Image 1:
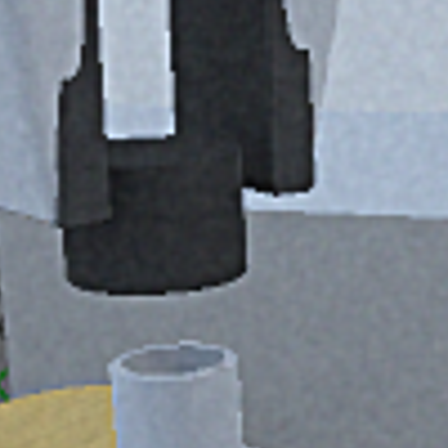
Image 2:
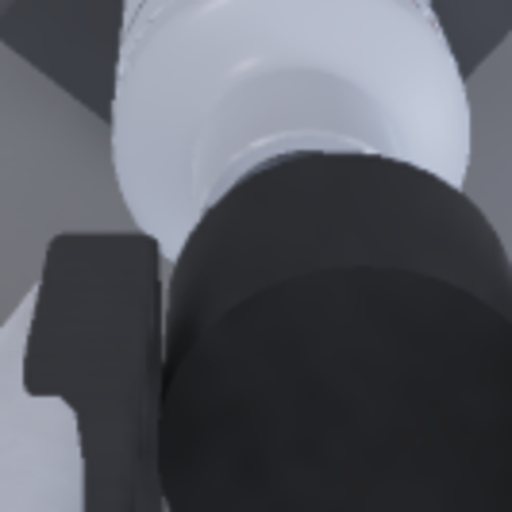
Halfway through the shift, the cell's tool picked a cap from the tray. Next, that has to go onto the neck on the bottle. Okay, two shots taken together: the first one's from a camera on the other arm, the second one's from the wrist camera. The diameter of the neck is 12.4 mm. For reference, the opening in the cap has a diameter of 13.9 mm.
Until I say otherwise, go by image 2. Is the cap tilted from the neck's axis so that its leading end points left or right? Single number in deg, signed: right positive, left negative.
1

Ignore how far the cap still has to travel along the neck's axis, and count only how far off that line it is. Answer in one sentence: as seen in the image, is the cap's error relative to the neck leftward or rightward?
Its error is rightward.
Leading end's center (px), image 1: [156, 275]
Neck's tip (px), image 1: [173, 359]
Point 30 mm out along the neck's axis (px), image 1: [149, 52]
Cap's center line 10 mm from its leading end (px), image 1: [150, 172]
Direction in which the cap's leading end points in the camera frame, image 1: [0.04, 0.97, 0.25]
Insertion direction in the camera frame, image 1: [0.06, 0.96, 0.27]
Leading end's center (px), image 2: [341, 311]
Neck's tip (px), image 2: [306, 235]
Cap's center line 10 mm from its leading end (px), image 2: [355, 422]
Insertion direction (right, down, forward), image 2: [-0.03, -0.27, 0.96]
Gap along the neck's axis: 8.7 mm
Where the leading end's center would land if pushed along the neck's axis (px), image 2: [327, 233]
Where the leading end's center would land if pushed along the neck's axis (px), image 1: [163, 362]
